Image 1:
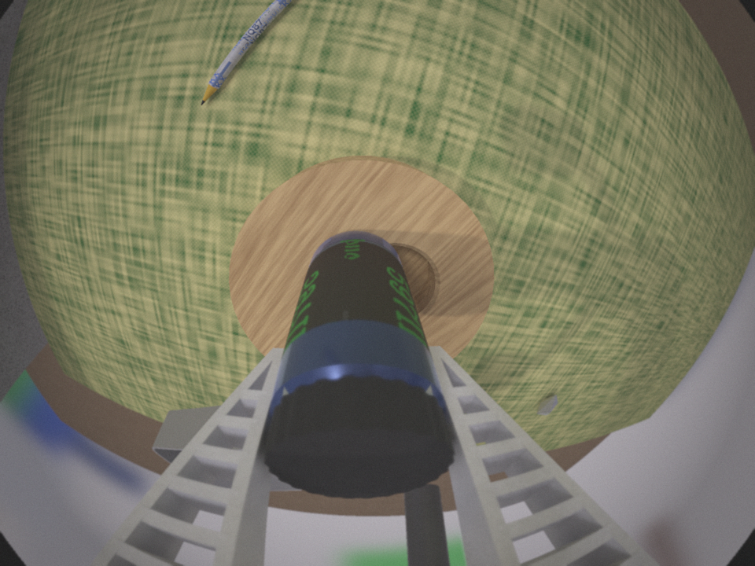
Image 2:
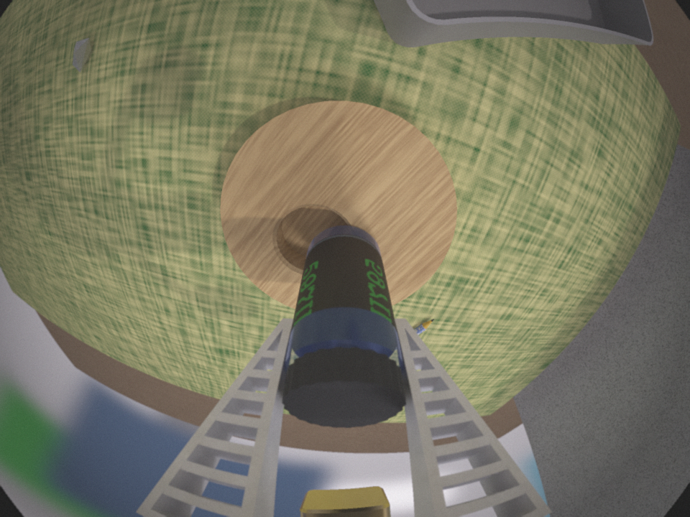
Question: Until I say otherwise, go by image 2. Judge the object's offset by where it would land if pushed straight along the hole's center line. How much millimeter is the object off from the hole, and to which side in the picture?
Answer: 18.5 mm to the right
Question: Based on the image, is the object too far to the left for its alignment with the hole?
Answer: No
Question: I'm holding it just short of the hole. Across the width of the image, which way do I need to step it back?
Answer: To the left.
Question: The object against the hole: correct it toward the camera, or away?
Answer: toward the camera
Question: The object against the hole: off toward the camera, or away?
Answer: away
